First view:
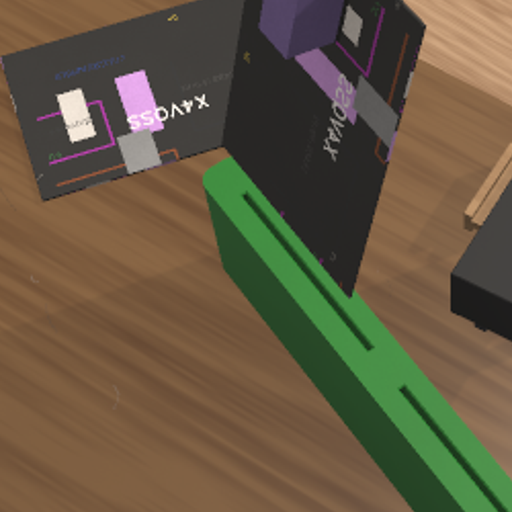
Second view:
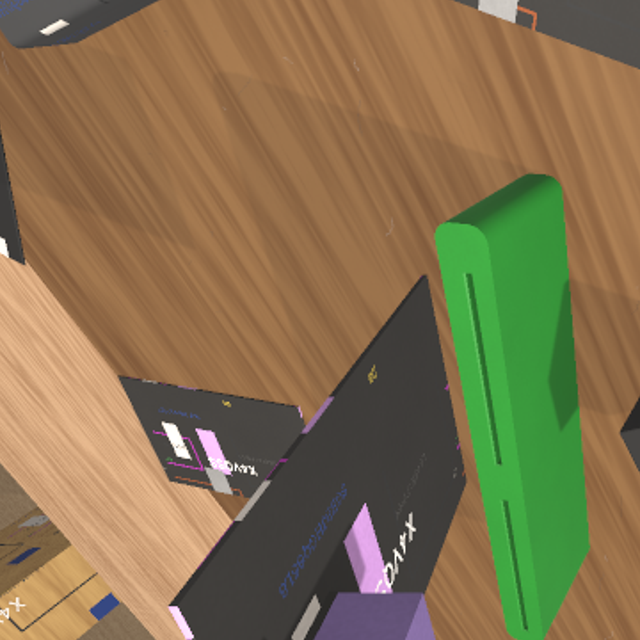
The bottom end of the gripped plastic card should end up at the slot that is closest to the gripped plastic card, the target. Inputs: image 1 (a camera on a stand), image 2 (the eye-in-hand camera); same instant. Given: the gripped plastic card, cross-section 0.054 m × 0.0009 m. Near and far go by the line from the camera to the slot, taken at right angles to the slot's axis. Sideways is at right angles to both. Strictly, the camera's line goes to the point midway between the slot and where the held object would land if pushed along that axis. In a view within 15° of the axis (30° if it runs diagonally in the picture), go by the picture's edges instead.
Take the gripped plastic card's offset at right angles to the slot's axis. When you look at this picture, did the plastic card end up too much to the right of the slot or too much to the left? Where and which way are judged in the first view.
left

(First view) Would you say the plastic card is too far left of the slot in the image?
Yes

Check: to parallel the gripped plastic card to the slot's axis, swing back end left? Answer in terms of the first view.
Yes

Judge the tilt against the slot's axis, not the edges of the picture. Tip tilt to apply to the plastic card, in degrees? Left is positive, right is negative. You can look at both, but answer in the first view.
-14°

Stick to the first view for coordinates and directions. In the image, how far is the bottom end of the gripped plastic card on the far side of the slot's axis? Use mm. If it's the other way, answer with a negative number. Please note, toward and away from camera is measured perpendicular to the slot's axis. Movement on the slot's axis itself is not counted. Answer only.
5.6

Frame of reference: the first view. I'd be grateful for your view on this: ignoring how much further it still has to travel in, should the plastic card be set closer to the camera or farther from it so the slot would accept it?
closer

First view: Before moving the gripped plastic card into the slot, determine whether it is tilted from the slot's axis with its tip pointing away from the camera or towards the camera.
Towards

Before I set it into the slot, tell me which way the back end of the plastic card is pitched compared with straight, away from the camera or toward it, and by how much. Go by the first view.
Away from the camera by 7°
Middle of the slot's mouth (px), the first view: [305, 269]
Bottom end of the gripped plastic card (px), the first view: [284, 219]
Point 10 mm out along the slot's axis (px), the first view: [302, 248]
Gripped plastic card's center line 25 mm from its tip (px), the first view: [299, 147]
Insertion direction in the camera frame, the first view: [-0.01, 0.52, 0.85]
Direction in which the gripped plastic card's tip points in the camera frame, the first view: [-0.22, 0.64, 0.74]
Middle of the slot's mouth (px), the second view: [484, 378]
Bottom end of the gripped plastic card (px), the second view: [447, 387]
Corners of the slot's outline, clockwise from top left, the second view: [465, 277], [471, 278], [500, 463], [495, 462]
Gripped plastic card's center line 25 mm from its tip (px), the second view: [413, 454]
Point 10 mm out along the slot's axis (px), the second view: [464, 399]
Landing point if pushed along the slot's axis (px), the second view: [479, 355]
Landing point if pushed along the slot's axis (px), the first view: [289, 251]
